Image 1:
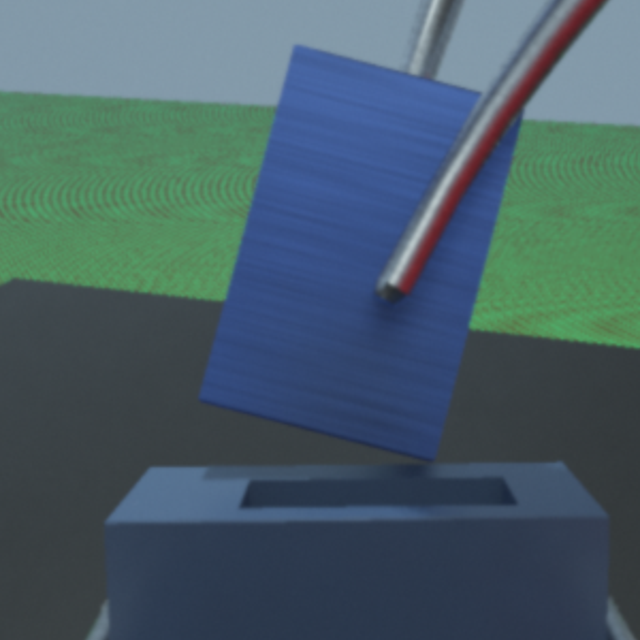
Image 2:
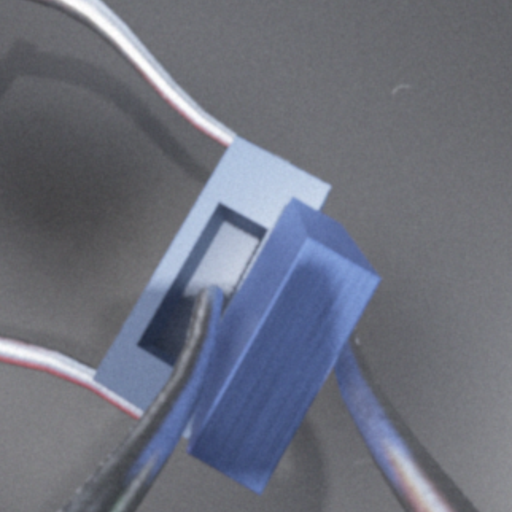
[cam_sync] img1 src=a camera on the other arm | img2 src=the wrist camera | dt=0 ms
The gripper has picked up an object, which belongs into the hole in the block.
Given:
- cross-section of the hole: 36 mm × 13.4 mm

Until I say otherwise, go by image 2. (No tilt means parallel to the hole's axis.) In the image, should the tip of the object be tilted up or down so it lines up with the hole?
down
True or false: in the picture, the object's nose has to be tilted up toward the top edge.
False
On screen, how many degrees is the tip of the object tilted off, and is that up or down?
18°, up
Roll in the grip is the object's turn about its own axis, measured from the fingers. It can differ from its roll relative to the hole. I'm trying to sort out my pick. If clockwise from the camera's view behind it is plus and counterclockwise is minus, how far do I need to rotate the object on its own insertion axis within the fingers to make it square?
-29°
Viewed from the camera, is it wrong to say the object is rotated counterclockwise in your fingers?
Yes
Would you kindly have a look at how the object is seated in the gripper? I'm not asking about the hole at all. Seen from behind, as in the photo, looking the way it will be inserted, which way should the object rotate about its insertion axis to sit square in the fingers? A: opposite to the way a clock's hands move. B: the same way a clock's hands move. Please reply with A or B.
A
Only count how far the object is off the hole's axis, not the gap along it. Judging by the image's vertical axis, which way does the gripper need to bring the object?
Down
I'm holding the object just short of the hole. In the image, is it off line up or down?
up
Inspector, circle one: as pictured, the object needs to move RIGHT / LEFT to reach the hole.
Left
